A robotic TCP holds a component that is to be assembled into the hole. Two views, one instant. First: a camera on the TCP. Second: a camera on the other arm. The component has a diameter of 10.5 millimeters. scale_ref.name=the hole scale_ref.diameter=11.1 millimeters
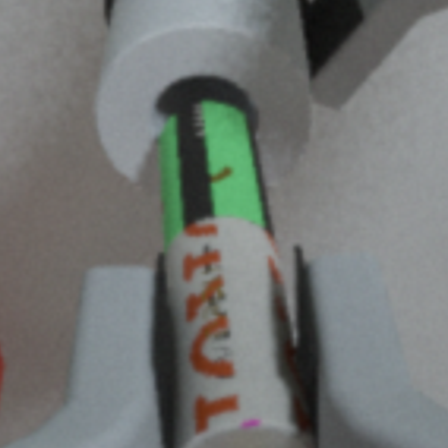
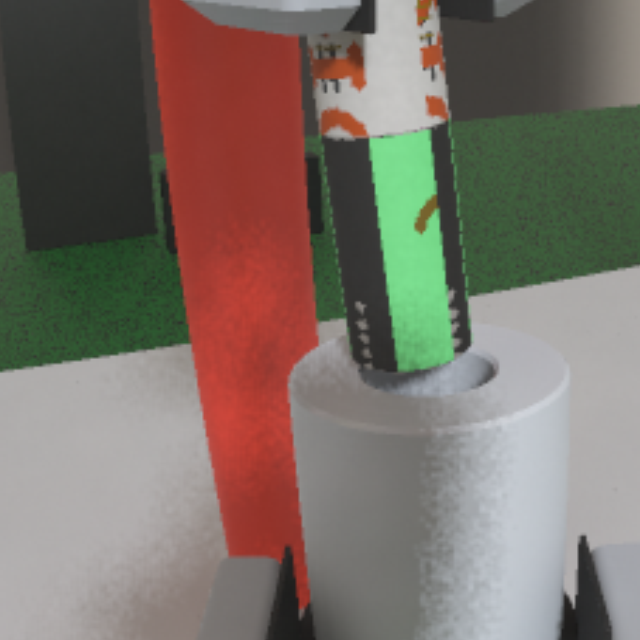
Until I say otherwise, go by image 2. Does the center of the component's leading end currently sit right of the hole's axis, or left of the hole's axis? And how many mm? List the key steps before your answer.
Tip at [411, 349], hole at [428, 367]
Gap along the axis ≈ 1.2 mm
Pushed straight in, it lands at [412, 362]
Its miss has a component of 16.4 px left
Scale that way ≈ 11.7 px/mm
Offset = 16.4 / 11.7 = 1.4 mm
So: Left, 1.4 mm
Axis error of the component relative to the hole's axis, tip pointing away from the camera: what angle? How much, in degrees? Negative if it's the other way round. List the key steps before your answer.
If it were straight, the component would be seen about 68° from end-on
It's seen about 67° from end-on
Its back end leans 68 - 67 = 1° toward the camera, so its tip points away from the camera
So: 1
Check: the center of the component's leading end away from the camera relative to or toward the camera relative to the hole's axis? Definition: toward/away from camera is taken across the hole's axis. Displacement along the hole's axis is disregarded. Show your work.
Image 2: tip at [411, 349], hole at [428, 367]
Image 1: tip at [207, 141], hole at [203, 121]
Let g be the gap along the axis, d the offset away from image 2's camera, and s the offset to the right in image 2
s ≈ -1.4 mm
In image 2 it looks 1.6 mm out along the axis: 0.92 g + 0.39 d = 1.6
In image 1 it looks 0.4 mm across the axis (right is positive): -0.57 d - 0.82 s = 0.4
Solving: g = 1.2 mm, d = 1.3 mm
So: Away
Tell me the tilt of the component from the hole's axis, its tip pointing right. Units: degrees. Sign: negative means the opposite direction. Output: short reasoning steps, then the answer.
Tip at [411, 349]
20 mm back along its center line: [383, 118]
If it were straight, that would be at [402, 116]
The difference has a component of 18.4 px left
At about 12.46 px/mm, that's 18.4 / 12.46 = 1.5 mm
Its back end leans asin(1.5 / 20) = 4° that way, so its tip points right
So: 4
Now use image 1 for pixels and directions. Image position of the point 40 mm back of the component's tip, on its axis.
[242, 427]
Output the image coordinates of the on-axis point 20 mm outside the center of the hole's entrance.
[201, 236]
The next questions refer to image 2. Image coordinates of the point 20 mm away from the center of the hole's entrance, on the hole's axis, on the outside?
[420, 133]
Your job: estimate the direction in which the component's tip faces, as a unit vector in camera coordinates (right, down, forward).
[0.11, 0.96, 0.26]
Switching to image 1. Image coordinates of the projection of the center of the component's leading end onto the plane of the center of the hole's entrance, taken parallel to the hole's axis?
[207, 135]
